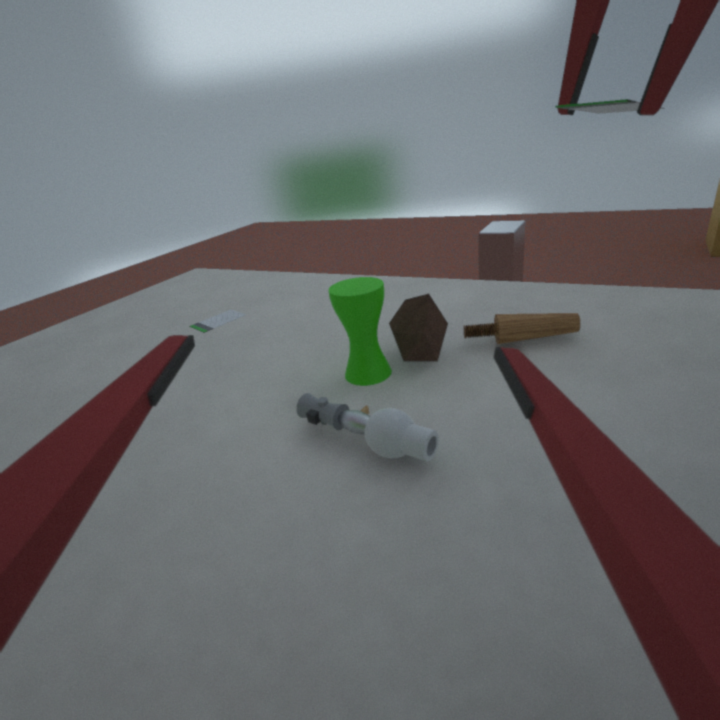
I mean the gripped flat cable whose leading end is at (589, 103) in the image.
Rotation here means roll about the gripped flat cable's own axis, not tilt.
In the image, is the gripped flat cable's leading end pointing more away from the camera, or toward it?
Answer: Toward
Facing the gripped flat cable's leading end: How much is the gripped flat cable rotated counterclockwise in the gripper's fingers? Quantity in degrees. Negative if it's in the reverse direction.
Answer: 4
